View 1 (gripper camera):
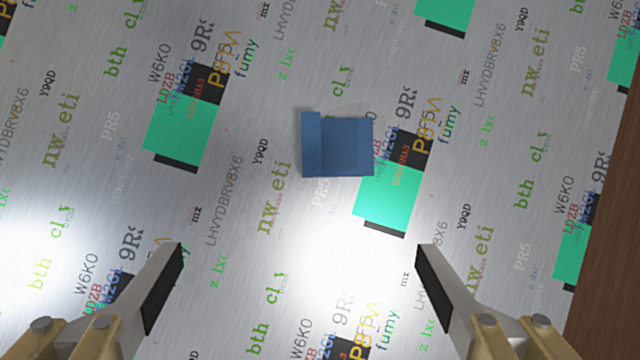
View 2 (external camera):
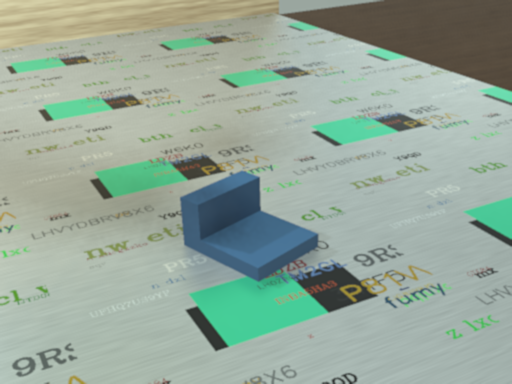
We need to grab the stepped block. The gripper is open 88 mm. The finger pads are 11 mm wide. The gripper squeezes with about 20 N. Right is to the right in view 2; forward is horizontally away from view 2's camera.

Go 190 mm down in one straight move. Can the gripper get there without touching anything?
Yes.
